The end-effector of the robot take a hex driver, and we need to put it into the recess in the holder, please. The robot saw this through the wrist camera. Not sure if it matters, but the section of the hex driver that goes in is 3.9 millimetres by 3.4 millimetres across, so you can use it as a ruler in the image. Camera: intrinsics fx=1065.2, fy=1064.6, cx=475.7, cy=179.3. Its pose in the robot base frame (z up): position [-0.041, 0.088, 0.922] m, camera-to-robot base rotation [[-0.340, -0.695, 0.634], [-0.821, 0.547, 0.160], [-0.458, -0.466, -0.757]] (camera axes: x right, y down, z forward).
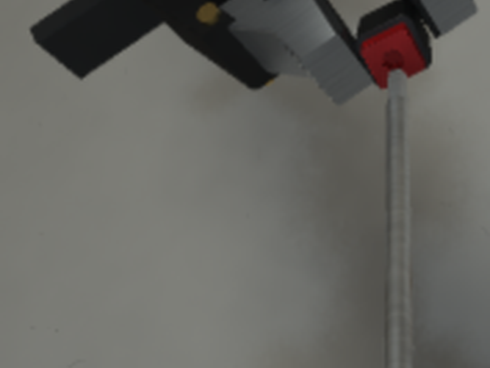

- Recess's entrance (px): [392, 59]
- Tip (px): [397, 77]
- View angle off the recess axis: 15°
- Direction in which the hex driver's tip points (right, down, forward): [-0.06, -0.59, 0.81]
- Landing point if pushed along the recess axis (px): [397, 69]
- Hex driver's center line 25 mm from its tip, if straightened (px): [395, 117]
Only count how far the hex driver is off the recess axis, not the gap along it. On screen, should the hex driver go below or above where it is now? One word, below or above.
above
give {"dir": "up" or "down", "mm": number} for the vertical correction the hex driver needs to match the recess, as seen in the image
{"dir": "up", "mm": 1.8}
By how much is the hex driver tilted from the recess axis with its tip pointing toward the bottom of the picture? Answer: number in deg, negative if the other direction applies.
-15
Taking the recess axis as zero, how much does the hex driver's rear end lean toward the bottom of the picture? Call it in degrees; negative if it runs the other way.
+15
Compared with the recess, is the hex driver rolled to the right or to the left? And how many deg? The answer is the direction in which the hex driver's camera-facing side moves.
Unclear from this view: somewhere between 1° left and 32° right. I'd look again from closer, or from another side.
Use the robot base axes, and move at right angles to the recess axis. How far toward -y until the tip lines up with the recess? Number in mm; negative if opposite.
+0.3
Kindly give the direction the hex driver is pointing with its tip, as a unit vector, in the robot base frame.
[0.94, -0.14, -0.31]
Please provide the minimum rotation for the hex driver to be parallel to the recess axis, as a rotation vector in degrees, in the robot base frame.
[4, 13, 7]
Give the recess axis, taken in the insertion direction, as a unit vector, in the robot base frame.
[0.86, 0.00, -0.51]
